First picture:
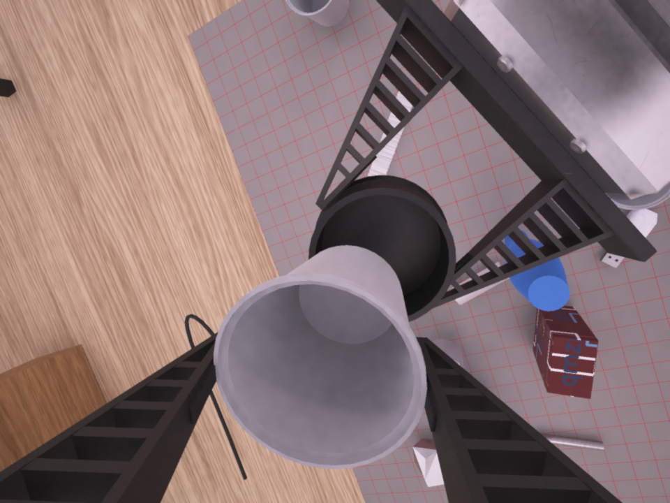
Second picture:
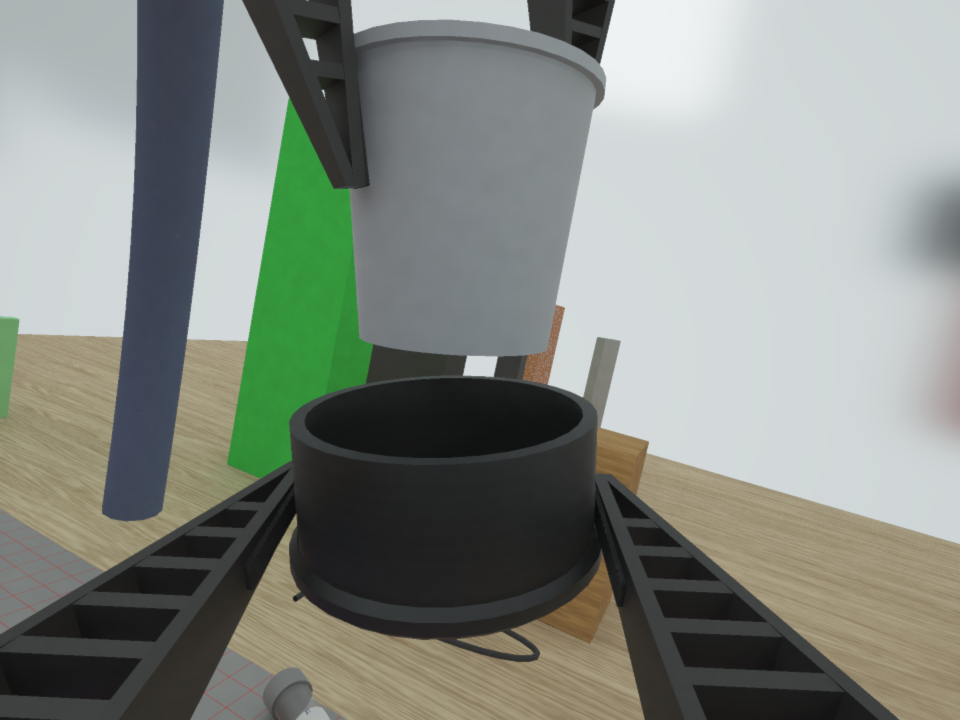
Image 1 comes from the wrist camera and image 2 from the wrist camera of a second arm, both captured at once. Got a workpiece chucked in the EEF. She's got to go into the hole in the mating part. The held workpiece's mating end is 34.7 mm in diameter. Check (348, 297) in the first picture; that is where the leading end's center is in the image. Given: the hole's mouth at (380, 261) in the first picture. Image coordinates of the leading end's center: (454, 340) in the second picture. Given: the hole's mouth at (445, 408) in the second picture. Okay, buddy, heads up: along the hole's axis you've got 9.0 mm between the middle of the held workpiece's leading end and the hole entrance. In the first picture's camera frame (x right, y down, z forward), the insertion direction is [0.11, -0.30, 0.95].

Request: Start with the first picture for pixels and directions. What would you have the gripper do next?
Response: Swing the workpiece's rear end 5 degrees to the right, pivoting on its leading end. Move the workpiece 10 mm to the right and 10 mm nearer to the camera. Then guide it straight in.
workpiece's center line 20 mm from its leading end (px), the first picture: (337, 324)
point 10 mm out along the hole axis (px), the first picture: (380, 271)
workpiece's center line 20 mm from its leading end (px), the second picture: (461, 231)
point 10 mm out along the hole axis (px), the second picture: (444, 348)
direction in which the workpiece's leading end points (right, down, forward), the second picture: [-0.07, 0.99, 0.16]
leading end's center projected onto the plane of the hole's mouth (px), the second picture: (455, 387)
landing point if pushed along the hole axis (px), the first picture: (350, 286)
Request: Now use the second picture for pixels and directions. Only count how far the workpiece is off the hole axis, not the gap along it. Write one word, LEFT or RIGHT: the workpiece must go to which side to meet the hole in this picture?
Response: LEFT
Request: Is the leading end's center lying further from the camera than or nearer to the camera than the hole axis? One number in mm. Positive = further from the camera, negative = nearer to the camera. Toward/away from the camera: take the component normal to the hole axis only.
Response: 14
